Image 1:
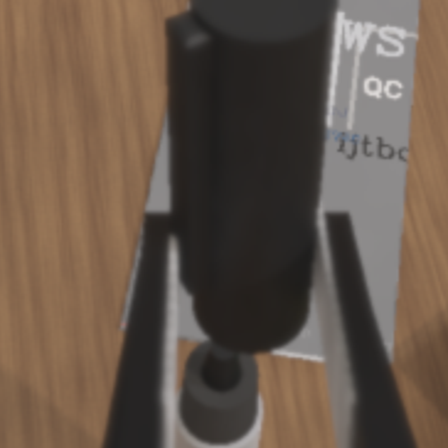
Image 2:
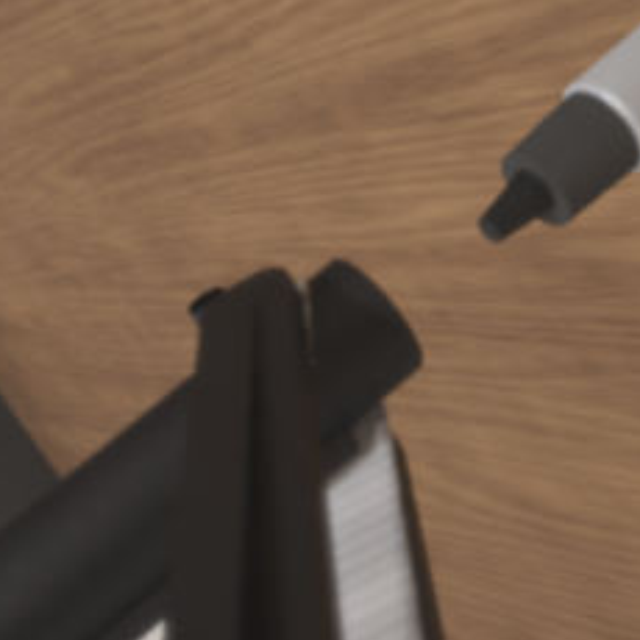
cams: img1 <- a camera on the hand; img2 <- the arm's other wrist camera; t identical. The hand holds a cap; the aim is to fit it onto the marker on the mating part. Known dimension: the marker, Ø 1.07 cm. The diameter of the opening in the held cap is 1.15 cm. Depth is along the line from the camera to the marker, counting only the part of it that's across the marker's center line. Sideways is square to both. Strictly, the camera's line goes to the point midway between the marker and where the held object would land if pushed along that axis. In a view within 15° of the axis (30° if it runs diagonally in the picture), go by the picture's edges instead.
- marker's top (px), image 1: [223, 347]
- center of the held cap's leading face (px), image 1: [250, 303]
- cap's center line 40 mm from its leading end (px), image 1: [260, 70]
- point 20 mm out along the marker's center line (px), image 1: [230, 271]
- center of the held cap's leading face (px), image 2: [378, 311]
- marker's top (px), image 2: [488, 231]
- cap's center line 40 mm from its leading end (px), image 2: [54, 581]
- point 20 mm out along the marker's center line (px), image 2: [353, 350]
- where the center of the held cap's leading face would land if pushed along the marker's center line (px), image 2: [490, 213]
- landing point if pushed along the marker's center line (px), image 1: [243, 364]
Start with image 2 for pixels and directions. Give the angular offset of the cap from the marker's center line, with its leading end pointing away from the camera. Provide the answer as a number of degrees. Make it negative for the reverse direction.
-6
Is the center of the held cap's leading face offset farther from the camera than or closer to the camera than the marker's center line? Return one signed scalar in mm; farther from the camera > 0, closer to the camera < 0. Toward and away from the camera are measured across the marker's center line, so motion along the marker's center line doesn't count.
-3.1
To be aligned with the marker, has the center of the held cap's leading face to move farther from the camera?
yes
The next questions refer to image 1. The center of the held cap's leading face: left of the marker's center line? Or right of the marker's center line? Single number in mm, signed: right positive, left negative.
2.7
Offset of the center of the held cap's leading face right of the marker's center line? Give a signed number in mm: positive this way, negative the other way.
2.7
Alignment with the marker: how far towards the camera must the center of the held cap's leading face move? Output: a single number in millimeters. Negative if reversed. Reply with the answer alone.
-2.0
